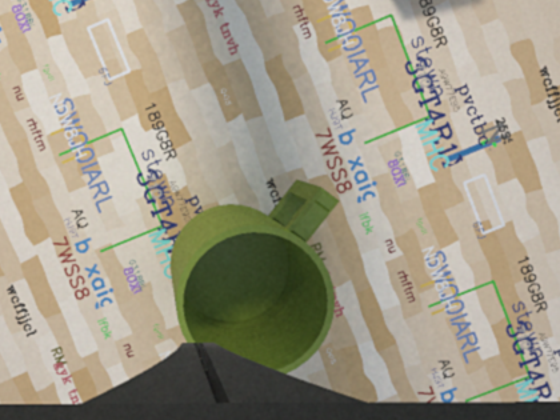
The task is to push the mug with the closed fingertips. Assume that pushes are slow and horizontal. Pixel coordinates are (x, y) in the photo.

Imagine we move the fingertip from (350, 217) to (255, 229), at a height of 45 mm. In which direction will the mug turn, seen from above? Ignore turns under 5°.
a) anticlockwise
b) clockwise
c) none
a
